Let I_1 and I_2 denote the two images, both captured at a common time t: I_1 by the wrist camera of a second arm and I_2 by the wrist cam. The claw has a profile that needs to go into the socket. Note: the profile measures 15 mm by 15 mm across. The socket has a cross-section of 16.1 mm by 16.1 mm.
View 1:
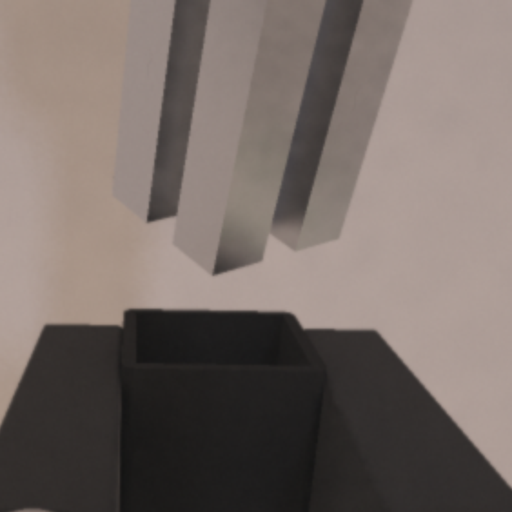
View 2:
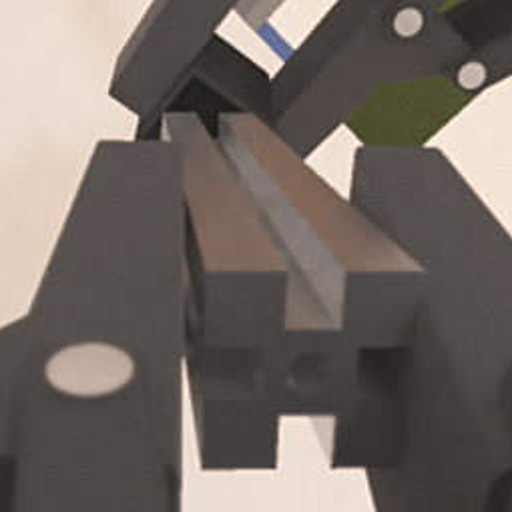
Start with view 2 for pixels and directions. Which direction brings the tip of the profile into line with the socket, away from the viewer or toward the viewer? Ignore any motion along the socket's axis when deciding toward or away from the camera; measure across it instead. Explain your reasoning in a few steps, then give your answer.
View 2: tip at (206, 157), socket at (202, 134)
View 1: tip at (224, 216), socket at (216, 336)
Let g be the gap along the axis, d the offset away from view 2's camera, and s the offset to the right in view 2
s ≈ 1.0 mm
In view 2 it looks 3.9 mm out along the axis: 0.43 g + 0.9 d - 0.01 s = 3.9
In view 1 it looks 11.0 mm out along the axis: 0.95 g + 0.24 d - 0.2 s = 11.0
Solving: g = 12.2 mm, d = -1.5 mm
Answer: away
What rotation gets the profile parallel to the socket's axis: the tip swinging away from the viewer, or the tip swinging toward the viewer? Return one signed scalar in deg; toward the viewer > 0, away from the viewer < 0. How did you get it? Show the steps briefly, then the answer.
If it were straight, the profile would be seen about 27° from end-on
It's seen about 10° from end-on
Its rear end leans 27 - 10 = 17° toward the viewer, so its tip points away from the viewer
Answer: 17
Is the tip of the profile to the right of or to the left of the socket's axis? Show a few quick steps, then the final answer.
Tip at (206, 157), socket at (202, 134)
Gap along the axis ≈ 12.1 mm
Pushed straight in, it lands at (208, 127)
Its miss has a component of 5.6 px to the right
Scale that way ≈ 5.55 px/mm
Offset = 5.6 / 5.55 = 1.0 mm
Answer: right
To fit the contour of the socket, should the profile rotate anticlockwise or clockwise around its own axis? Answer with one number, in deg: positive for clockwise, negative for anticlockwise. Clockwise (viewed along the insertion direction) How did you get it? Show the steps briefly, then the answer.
Across its tip, its midline runs from (161, 157) to (250, 158)
Matched to the socket, that would run from (170, 131) to (241, 183)
So it's rolled about 36° anticlockwise
Answer: 36
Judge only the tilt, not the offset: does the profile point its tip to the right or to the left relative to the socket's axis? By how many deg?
5 deg left
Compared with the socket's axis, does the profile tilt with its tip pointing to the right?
no
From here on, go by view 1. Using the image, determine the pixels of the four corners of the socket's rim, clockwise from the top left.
(135, 312), (282, 314), (311, 366), (136, 363)
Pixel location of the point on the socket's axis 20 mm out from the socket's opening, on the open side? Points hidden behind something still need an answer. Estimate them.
(229, 123)
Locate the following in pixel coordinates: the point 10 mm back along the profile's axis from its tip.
(246, 108)
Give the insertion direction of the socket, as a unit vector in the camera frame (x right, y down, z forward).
[-0.02, 0.90, 0.43]
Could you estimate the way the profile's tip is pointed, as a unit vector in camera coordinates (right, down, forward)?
[-0.12, 0.73, 0.68]
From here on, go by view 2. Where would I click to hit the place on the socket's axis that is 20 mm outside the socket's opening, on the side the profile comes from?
(197, 187)
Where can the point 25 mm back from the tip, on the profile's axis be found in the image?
(219, 186)
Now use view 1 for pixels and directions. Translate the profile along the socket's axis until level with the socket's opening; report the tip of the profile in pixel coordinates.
(216, 342)
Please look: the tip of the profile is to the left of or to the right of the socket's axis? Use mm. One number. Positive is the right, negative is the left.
0.1
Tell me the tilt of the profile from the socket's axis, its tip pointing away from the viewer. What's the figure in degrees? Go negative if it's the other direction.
17
